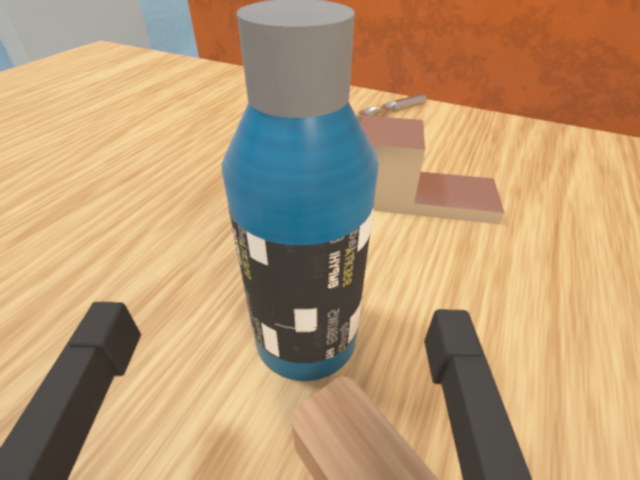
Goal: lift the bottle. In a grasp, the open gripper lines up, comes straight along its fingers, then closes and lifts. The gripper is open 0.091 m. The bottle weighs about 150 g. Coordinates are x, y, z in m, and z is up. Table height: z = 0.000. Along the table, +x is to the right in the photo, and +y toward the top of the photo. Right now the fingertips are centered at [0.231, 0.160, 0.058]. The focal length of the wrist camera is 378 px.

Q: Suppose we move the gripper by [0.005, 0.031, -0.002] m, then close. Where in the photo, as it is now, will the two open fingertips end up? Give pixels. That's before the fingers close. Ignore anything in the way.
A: [179, 252] and [422, 257]

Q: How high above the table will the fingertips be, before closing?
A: 0.056 m

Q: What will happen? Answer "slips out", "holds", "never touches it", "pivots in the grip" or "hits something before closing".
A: holds

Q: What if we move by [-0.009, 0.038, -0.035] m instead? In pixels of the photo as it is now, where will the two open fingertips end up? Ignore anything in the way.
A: [170, 294] and [374, 299]

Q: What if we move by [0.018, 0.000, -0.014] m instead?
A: [201, 344] and [474, 350]

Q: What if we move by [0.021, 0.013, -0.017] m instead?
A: [219, 316] and [468, 322]

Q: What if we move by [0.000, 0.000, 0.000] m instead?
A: [134, 319] and [428, 325]
